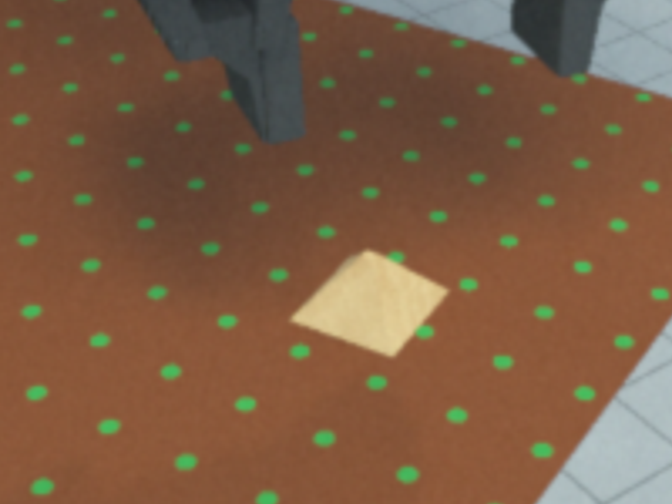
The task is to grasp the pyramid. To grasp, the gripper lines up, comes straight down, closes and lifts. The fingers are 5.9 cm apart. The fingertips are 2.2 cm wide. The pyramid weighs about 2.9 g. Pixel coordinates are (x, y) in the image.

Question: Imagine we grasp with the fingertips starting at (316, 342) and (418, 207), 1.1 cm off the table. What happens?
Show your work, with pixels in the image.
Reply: Way in: clear.
The fingers overlap it by 0.4 cm from their tips.
They meet a corner or a slope.
That's too steep for friction to hold.
Answer: It slips out of the fingers as they lift.
